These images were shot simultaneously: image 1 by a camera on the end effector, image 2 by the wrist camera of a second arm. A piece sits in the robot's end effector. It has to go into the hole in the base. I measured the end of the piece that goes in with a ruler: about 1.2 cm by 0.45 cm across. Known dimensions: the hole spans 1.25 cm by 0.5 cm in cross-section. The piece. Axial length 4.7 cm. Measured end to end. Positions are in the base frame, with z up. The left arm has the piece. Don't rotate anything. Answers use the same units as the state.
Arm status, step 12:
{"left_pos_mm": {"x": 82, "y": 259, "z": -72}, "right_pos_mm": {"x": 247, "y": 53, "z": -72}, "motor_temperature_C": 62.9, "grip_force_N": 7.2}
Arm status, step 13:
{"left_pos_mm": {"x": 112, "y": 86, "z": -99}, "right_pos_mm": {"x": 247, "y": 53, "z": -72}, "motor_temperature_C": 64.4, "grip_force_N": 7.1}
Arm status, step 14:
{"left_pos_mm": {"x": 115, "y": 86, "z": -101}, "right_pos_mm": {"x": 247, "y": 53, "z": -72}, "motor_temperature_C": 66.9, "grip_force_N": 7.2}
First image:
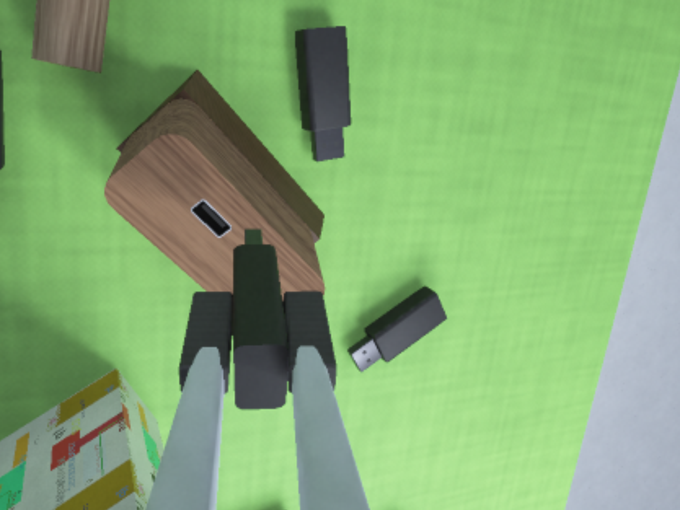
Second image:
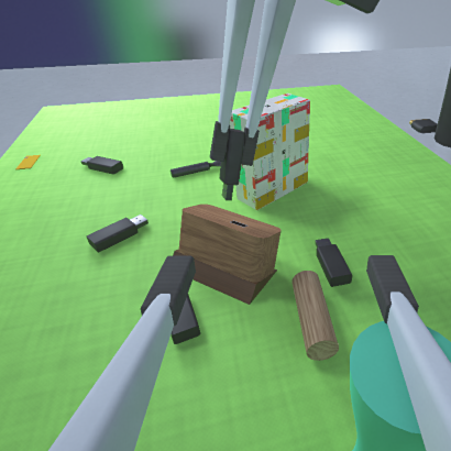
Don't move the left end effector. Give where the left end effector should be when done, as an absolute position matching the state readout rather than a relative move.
{"x": 115, "y": 86, "z": -101}
